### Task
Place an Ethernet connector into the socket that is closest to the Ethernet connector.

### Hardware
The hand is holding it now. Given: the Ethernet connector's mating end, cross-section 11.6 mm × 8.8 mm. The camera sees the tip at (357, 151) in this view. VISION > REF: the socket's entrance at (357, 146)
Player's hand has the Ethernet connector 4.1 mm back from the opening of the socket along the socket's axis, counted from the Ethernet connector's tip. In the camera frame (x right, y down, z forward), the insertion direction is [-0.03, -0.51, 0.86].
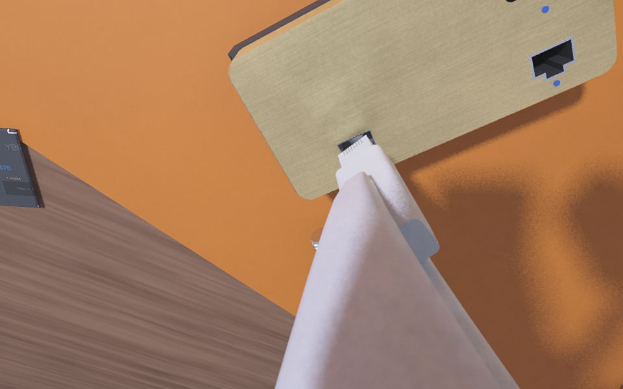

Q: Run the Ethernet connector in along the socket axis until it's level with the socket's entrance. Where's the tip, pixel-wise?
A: (355, 147)

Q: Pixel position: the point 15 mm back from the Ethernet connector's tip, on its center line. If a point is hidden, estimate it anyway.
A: (364, 170)

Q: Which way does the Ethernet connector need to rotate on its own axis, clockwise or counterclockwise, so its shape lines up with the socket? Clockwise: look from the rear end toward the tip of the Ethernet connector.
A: clockwise

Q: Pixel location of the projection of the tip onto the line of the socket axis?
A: (359, 151)

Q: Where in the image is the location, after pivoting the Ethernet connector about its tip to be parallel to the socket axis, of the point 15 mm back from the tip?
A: (363, 172)

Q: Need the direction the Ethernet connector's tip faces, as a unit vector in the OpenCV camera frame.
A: [-0.05, -0.49, 0.87]

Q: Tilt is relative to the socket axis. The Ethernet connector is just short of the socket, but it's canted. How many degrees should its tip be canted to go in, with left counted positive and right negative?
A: -1.9°

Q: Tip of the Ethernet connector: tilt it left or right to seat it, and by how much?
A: Right by 1.9°

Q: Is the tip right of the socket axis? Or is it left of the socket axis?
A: left
